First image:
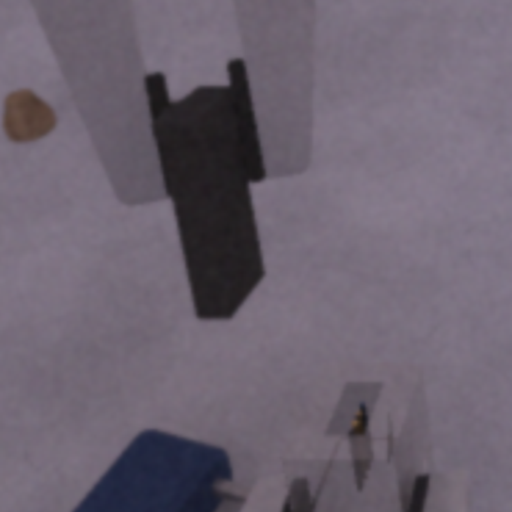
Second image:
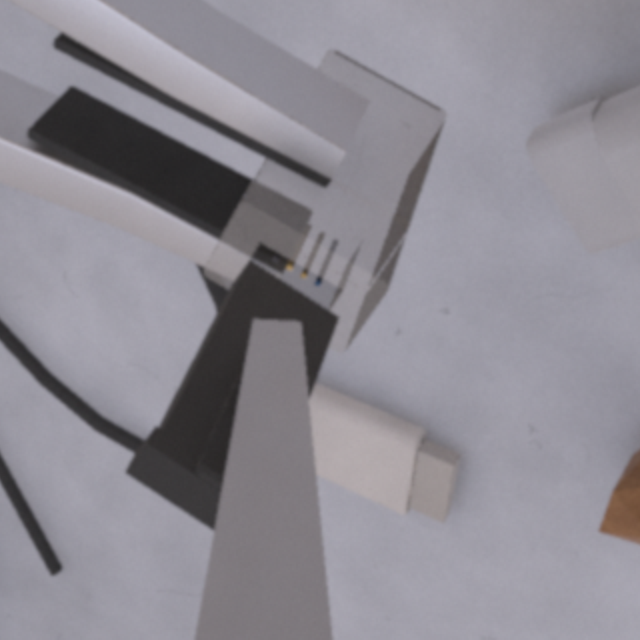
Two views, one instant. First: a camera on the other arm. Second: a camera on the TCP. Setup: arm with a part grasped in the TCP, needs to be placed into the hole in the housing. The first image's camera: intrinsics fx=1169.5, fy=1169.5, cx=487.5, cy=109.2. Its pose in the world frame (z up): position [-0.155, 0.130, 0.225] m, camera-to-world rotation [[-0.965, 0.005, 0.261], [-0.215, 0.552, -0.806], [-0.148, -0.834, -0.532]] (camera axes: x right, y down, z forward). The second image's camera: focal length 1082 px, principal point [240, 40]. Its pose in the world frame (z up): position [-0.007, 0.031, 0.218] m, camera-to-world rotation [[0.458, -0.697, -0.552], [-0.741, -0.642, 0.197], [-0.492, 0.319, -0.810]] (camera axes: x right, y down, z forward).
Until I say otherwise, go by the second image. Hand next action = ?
Roll the part 4 degrees counterclockwise, as seen from its rear end. Move the part 13.1 mm away from the camera. Then slide it straight in.
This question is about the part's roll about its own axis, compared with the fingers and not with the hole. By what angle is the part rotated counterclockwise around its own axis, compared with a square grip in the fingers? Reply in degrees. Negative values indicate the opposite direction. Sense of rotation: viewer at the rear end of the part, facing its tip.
-26
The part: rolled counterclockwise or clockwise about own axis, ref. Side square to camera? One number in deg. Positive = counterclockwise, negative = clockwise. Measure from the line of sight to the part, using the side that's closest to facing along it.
-10
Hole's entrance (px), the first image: [355, 408]
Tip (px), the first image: [232, 297]
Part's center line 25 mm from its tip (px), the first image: [196, 111]
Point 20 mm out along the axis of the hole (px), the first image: [332, 272]
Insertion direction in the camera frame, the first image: [0.10, 0.93, 0.35]
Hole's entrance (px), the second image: [293, 279]
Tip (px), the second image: [285, 298]
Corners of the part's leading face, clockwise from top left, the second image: [250, 257], [340, 315], [320, 339], [232, 283]
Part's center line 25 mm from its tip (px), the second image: [201, 489]
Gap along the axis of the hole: 17.3 mm
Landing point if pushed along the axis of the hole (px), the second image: [328, 204]
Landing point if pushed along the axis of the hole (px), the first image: [256, 413]
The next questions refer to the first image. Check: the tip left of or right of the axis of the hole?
Left
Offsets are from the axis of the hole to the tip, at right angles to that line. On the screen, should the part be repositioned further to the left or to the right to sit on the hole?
It should be repositioned further to the right.
